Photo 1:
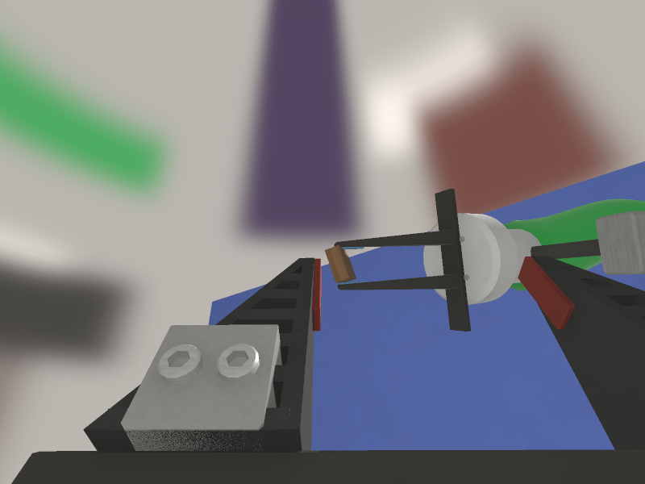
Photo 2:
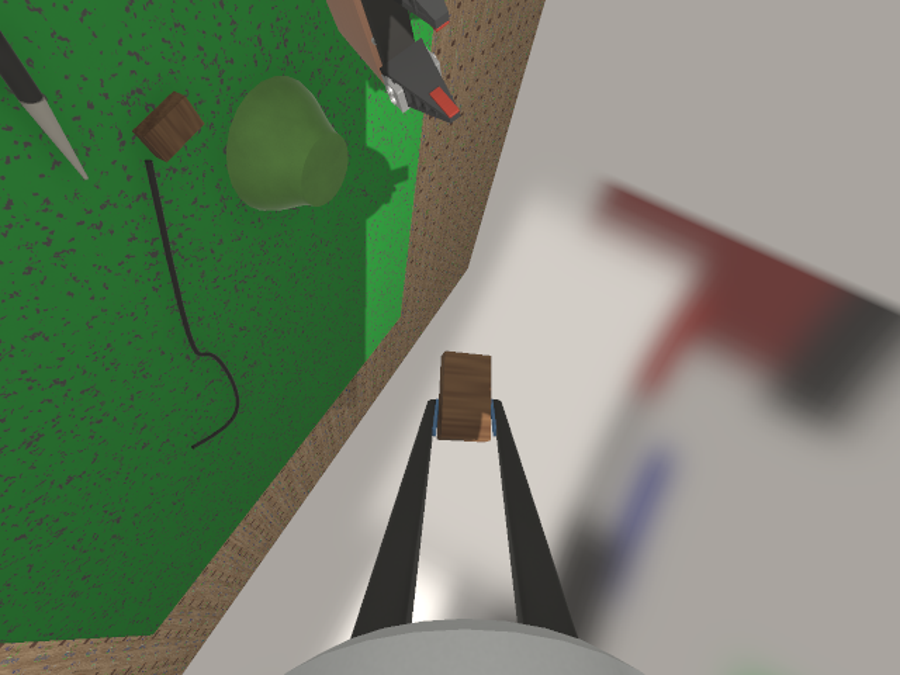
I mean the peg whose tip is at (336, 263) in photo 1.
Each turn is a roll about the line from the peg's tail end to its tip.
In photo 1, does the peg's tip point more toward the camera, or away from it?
toward

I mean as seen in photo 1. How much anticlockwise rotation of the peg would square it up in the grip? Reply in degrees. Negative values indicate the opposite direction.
-15

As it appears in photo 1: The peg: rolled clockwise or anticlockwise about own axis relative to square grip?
anticlockwise

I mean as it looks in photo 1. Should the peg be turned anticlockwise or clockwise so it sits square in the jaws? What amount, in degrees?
clockwise, 15 degrees
